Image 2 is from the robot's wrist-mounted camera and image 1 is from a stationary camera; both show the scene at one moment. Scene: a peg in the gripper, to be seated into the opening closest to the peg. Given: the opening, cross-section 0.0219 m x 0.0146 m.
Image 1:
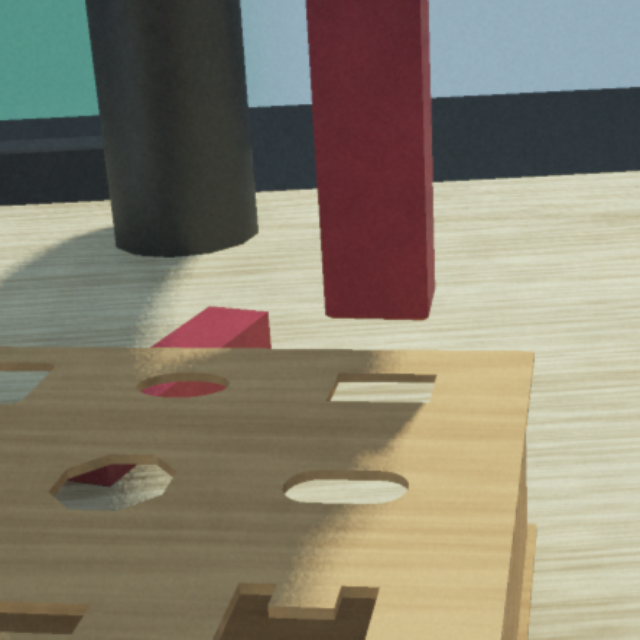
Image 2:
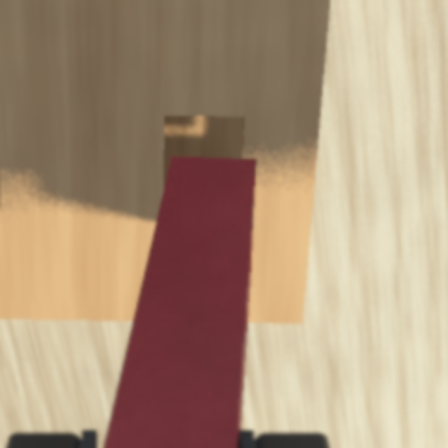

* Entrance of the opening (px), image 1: (382, 387)
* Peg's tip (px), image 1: (381, 307)
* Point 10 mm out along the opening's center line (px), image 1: (380, 344)
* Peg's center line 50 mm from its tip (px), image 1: (371, 75)
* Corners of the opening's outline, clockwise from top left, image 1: (338, 373), (437, 374), (429, 402), (325, 400)
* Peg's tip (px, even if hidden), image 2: (213, 213)
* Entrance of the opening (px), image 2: (202, 173)
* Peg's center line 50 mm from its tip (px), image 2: (191, 368)
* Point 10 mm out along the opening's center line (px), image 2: (203, 193)
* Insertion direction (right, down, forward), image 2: [0.01, -0.52, 0.85]
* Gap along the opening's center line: 17.8 mm
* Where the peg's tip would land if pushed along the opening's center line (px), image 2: (210, 175)
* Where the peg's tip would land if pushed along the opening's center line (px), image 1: (385, 384)

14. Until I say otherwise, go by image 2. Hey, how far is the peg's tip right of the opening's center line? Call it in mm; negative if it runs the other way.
1.4

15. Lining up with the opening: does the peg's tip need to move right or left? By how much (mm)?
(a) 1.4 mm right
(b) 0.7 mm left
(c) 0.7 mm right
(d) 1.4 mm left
d

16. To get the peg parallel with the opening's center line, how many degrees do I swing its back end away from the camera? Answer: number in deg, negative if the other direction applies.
-1
